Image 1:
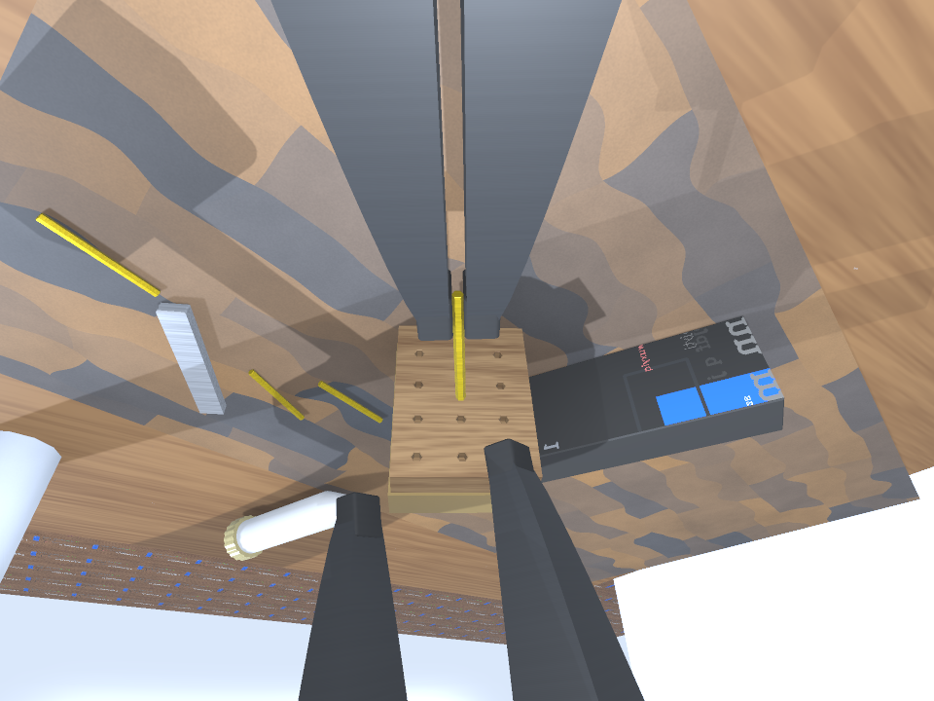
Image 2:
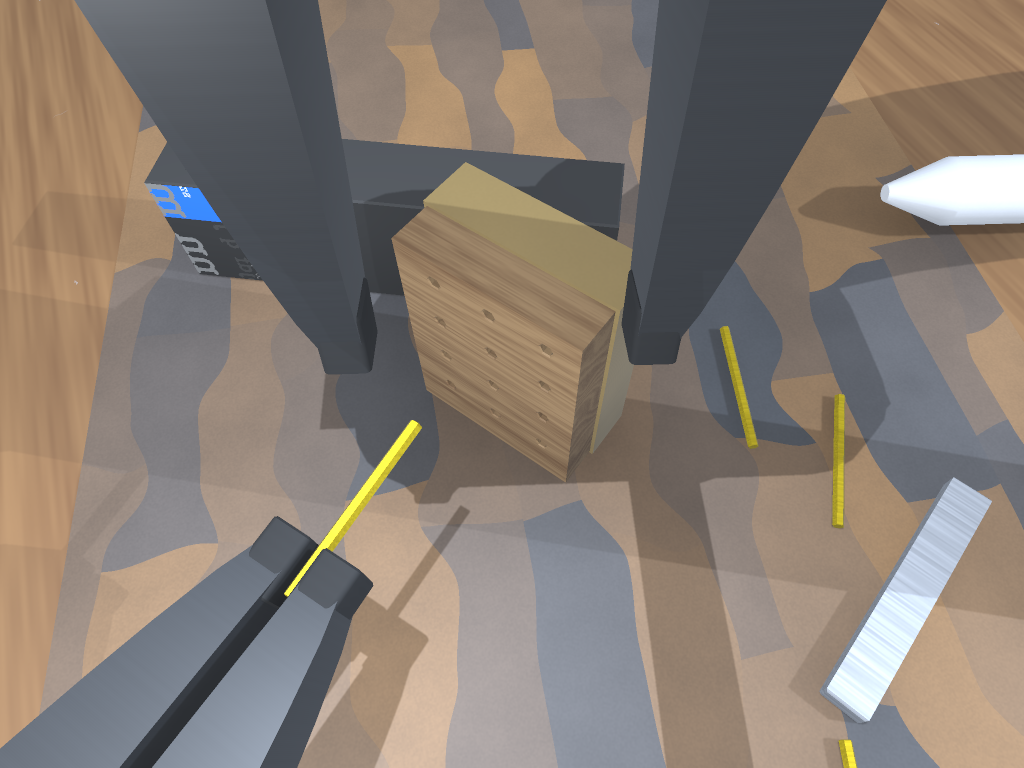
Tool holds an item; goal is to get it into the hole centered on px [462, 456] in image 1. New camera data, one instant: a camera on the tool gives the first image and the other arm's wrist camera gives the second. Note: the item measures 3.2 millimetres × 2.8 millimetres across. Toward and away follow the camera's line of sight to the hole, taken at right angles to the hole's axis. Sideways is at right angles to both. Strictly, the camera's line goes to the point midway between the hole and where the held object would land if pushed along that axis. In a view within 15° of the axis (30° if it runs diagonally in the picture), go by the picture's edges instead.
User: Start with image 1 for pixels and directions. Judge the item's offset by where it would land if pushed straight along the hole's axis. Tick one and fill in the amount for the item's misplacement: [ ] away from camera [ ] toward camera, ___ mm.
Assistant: Away from camera, 5.1 mm
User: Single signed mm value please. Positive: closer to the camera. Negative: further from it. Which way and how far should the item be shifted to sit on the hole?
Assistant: 5.1
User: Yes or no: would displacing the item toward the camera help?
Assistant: Yes
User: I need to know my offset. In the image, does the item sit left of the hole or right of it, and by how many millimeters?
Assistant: Left of it, 3.2 mm
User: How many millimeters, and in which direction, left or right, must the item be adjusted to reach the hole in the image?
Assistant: 3.2 mm, right
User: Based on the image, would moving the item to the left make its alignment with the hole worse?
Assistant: Yes
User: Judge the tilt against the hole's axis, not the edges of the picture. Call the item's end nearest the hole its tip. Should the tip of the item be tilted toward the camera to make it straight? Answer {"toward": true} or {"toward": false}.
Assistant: {"toward": false}
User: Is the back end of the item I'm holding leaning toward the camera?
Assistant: No.
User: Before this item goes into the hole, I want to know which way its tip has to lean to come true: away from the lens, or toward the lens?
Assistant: Away from the lens
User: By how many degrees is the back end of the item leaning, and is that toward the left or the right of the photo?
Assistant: 5°, toward the left.
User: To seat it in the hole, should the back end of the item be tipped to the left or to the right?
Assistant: right
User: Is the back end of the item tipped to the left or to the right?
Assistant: left
